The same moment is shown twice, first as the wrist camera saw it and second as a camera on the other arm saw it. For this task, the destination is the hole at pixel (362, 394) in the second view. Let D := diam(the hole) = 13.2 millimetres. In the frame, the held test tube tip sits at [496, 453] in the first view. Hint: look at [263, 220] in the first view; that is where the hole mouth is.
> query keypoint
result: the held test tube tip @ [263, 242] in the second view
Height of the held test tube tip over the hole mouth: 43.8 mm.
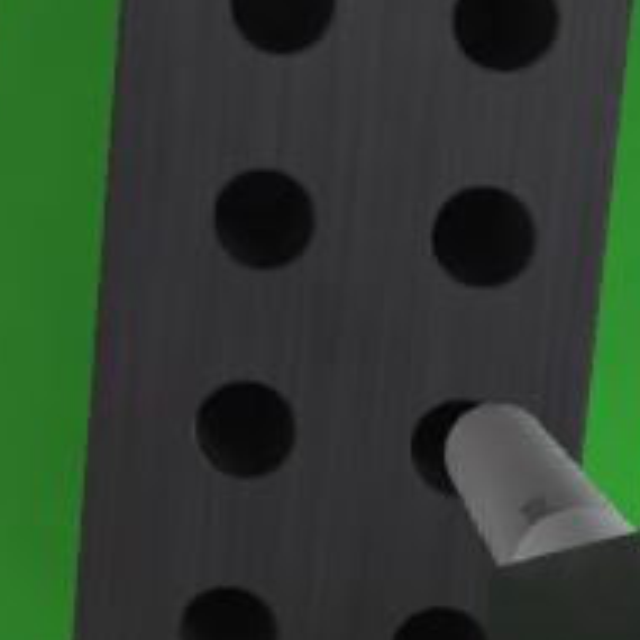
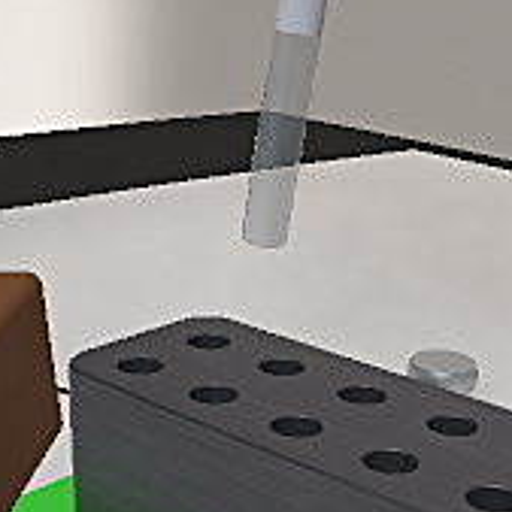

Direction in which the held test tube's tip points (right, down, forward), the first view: [0.11, -0.03, 0.99]
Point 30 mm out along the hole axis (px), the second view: [370, 289]
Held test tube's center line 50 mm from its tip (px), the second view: [295, 44]
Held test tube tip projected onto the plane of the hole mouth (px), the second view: [256, 403]
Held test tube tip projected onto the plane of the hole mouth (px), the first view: [444, 358]
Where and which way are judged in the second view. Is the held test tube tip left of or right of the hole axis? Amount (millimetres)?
Left, 28.2 mm
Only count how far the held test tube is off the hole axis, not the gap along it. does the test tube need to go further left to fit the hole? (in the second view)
no
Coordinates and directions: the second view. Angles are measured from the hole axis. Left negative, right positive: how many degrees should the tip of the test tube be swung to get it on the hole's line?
5°
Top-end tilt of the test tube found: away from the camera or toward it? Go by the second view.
The top end is tilted 2° toward the camera.
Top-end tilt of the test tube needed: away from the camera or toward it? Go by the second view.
The top end needs tilting 2° away from the camera.
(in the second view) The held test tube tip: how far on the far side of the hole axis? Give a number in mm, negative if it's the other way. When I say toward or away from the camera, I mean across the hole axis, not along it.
-10.3
